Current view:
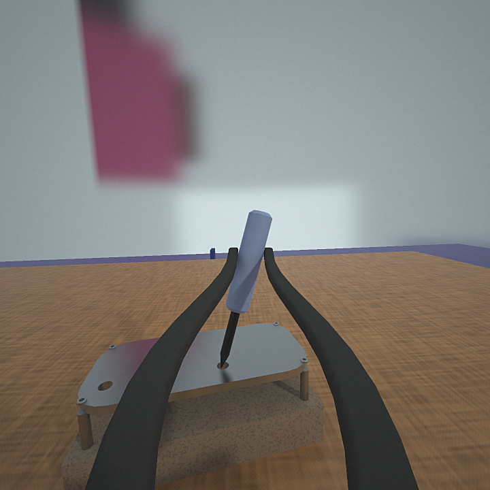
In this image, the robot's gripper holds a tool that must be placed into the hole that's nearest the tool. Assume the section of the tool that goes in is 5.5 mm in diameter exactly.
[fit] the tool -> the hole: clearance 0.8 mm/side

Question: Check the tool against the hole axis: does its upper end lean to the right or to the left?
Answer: right

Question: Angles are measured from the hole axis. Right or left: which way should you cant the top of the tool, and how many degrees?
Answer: Left, 17 degrees

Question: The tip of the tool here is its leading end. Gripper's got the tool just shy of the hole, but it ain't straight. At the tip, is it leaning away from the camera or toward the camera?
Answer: Toward

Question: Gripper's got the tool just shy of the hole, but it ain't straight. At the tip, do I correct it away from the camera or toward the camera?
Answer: Away

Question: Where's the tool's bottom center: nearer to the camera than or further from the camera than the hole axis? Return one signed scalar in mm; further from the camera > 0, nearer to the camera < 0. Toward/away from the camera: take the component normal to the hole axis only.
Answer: -2

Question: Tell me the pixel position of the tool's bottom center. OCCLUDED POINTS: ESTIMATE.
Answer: (221, 367)

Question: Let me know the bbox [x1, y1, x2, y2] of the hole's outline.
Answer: [216, 361, 228, 369]

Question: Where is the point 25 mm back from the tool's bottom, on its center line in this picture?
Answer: (232, 325)

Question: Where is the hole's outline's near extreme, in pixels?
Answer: (223, 369)

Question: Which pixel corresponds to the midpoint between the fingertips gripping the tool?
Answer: (250, 250)

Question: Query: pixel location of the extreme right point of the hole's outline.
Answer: (228, 364)

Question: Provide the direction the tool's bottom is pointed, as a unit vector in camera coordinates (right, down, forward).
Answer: [-0.25, 0.97, -0.02]

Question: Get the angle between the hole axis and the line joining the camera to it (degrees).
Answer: 56

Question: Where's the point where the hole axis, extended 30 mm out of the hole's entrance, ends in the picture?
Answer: (220, 317)

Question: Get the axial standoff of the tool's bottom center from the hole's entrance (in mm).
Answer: 0

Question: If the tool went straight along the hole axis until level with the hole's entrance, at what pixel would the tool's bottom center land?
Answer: (221, 367)
